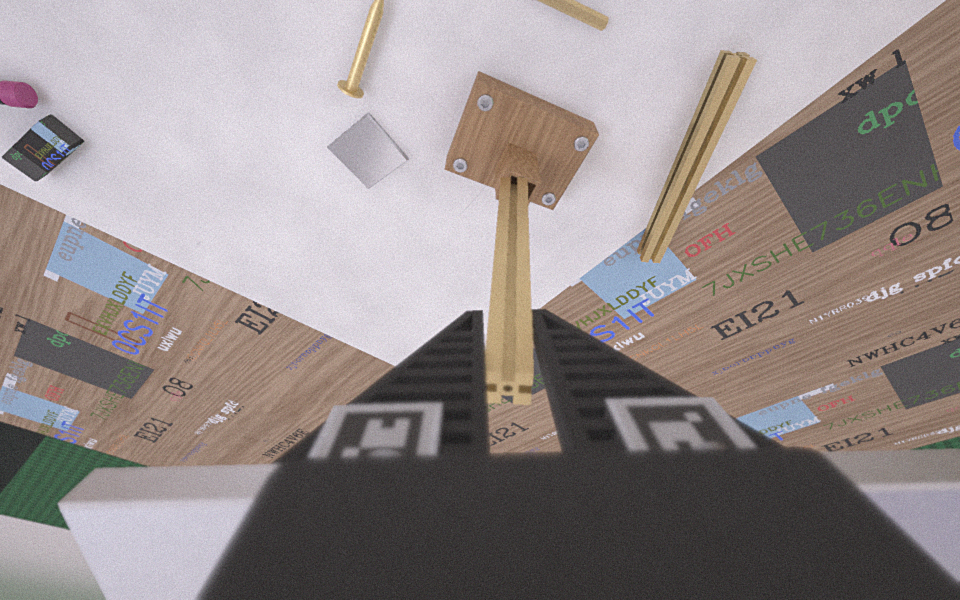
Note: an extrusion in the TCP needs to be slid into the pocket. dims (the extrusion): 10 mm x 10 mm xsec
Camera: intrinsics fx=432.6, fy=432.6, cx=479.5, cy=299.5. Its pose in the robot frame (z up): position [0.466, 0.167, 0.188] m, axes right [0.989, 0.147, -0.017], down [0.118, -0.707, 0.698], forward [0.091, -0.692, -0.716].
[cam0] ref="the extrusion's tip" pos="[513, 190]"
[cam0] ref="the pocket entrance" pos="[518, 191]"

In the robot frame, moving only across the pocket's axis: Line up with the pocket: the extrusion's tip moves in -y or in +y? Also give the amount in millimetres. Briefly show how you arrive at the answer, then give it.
Move right ≈ 1.7 mm, along [0.96, 0.27, 0.00]
Move away from the camera ≈ 1.3 mm, along [0.27, -0.96, 0.00]
y: 1.7 × 0.27 + 1.3 × -0.96 = -0.8 mm
=> -y, 0.8 mm

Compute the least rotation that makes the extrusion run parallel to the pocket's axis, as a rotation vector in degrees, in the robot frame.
[5, 4, 0]

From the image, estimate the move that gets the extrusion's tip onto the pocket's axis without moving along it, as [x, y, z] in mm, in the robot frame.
[2.0, -0.8, 0.0]

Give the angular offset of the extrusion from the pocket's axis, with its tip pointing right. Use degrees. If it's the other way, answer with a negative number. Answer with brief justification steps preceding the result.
Tip at [513, 190]
50 mm back along its center line: [511, 262]
If it were straight, that would be at [519, 276]
The difference has a component of 7.2 px left
At about 3.4 px/mm, that's 7.2 / 3.4 = 2.1 mm
Its back end leans asin(2.1 / 50) = 2° that way, so its tip points right
=> 2

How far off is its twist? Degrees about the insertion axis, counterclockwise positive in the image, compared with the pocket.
+23

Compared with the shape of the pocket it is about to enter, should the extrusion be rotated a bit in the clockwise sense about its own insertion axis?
Yes

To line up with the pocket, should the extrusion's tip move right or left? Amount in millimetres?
right, 1.7 mm

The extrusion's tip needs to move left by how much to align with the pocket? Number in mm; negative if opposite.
-1.7

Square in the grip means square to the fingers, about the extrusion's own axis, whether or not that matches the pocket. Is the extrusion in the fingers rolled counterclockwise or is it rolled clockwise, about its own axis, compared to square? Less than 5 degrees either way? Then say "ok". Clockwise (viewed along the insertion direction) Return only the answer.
ok

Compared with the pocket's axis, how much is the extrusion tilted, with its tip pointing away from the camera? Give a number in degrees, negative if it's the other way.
6

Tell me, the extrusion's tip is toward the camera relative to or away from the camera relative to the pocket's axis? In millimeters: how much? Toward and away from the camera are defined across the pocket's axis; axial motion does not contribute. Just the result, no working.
toward, 1.3 mm

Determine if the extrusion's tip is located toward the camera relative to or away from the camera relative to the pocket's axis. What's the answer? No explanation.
toward

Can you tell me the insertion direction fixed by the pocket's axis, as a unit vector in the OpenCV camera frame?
[0.02, -0.70, 0.72]

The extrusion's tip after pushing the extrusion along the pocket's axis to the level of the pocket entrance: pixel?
[513, 188]
